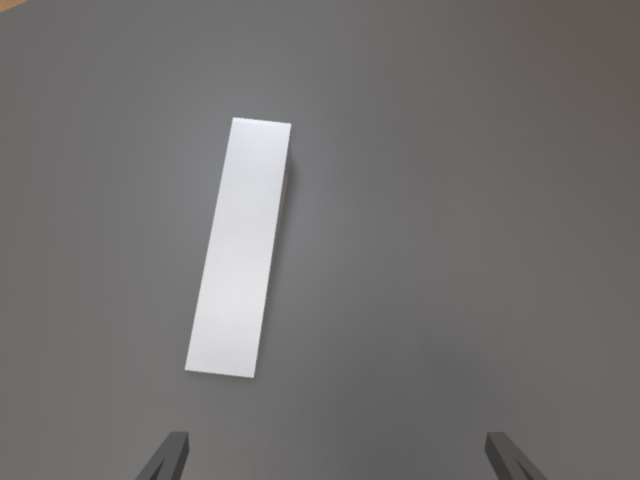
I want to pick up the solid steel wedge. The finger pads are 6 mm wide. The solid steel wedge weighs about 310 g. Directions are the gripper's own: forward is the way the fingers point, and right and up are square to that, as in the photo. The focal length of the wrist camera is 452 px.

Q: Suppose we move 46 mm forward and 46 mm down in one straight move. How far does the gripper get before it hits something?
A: About 61 mm

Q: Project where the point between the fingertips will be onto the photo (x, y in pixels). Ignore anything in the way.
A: [325, 452]

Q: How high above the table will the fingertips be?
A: -4 mm

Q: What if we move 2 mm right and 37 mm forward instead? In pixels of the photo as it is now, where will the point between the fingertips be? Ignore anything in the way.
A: [338, 358]

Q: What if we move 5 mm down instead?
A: [338, 458]

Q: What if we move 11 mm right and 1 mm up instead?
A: [383, 438]
